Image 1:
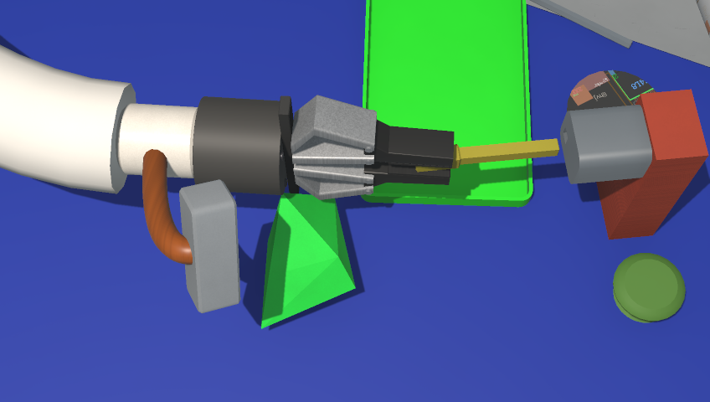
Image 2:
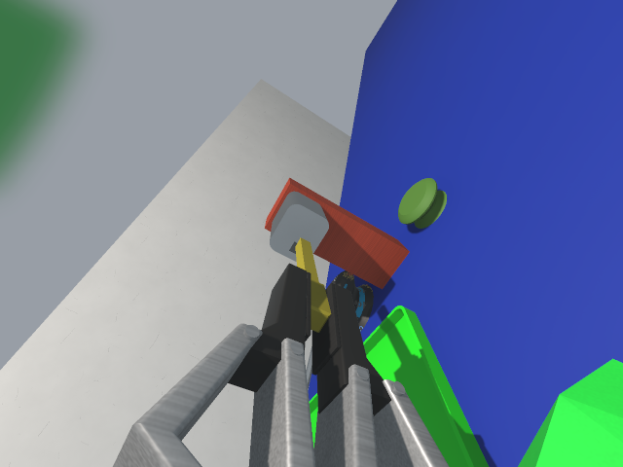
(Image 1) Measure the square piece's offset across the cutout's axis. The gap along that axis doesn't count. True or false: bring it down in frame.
False
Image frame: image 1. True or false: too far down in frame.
True
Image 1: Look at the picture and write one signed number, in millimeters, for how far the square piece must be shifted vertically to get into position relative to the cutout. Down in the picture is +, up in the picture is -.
-6.5 mm
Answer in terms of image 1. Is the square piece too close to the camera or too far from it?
Too close
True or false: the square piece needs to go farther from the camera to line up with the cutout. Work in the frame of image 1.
True
